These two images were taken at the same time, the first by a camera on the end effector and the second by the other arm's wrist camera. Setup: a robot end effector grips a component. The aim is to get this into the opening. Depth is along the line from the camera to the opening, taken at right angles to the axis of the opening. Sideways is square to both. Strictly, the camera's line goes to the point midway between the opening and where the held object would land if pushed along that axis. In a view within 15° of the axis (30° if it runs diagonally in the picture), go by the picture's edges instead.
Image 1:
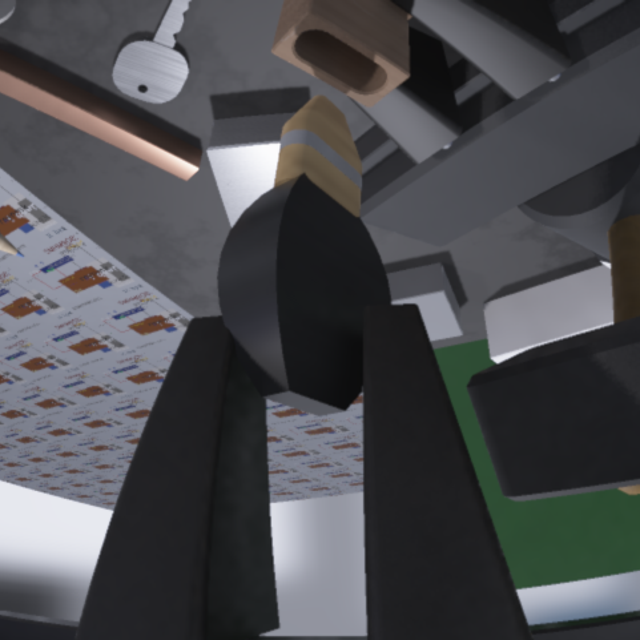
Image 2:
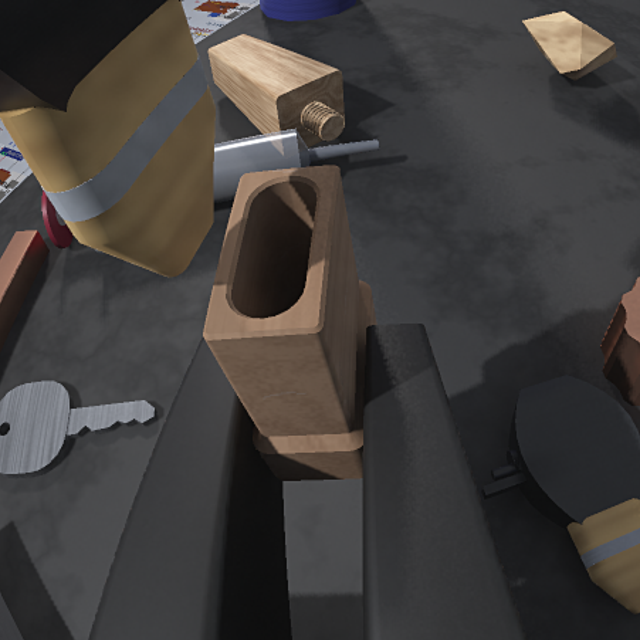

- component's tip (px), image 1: (328, 108)
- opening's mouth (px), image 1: (341, 63)
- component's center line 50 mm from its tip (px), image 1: (306, 367)
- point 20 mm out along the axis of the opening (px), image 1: (335, 141)
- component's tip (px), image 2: (187, 244)
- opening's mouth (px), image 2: (274, 239)
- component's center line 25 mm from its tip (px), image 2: (80, 14)
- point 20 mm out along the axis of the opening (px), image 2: (226, 69)
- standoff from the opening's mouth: 3.9 mm
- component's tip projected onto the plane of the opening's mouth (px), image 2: (199, 270)
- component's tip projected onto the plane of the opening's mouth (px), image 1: (330, 95)

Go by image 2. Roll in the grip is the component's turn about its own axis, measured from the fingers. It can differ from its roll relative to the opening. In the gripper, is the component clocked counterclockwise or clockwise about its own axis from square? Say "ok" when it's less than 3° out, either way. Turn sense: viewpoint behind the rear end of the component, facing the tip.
counterclockwise

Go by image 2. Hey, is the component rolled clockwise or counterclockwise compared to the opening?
clockwise

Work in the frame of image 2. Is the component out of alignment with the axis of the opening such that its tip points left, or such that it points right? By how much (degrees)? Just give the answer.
right, 2.1°
